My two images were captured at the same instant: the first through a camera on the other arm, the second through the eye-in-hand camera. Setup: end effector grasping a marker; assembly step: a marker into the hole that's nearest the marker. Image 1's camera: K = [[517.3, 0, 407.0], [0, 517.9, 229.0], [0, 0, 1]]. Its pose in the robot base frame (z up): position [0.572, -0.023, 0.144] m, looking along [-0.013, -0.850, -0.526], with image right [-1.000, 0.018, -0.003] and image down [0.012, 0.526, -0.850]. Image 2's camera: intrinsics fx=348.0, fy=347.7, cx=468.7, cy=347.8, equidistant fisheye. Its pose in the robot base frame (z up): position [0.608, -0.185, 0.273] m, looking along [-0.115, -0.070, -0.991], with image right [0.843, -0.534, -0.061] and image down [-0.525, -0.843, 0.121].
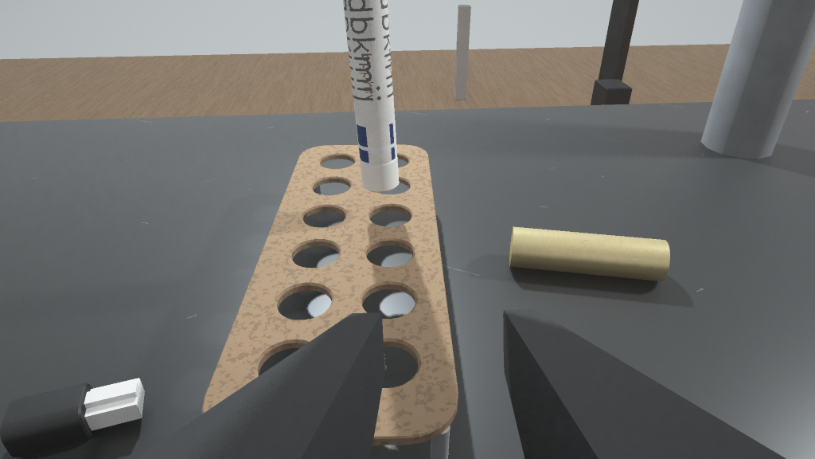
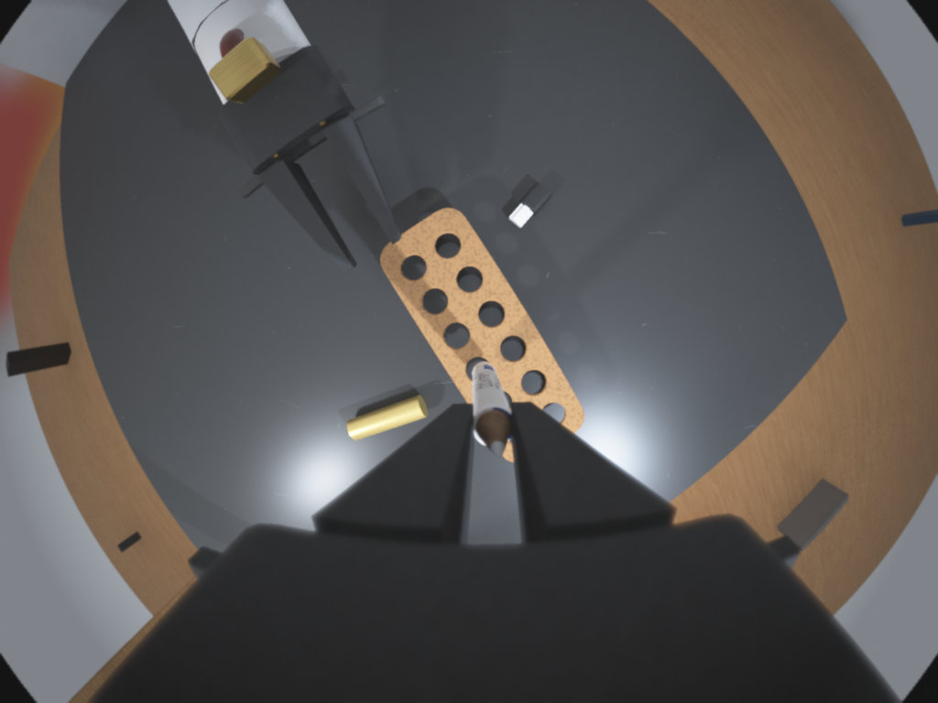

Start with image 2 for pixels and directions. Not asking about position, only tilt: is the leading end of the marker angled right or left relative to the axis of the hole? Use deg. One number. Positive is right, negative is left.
-3

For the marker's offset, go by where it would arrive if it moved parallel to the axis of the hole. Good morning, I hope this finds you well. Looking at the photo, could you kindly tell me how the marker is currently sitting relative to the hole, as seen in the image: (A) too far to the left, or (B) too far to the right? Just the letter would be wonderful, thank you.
B

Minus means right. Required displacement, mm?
4 mm

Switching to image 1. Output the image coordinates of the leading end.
[380, 185]

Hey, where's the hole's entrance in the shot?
[390, 214]

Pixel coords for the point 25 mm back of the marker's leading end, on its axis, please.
[376, 129]

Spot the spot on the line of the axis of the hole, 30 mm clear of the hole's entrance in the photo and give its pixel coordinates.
[388, 151]

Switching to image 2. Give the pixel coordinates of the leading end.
[483, 372]

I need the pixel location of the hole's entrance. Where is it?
[478, 369]

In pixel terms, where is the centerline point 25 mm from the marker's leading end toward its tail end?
[485, 380]

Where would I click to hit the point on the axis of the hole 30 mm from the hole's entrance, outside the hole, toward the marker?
[476, 378]

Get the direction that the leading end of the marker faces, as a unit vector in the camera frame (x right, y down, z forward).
[0.01, -0.12, 0.99]

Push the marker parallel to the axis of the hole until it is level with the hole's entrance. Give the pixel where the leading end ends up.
[484, 369]

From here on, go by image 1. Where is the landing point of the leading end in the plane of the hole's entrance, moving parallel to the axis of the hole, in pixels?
[381, 212]

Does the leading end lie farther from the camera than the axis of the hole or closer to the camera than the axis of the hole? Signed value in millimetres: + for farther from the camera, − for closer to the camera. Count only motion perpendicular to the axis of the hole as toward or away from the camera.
2
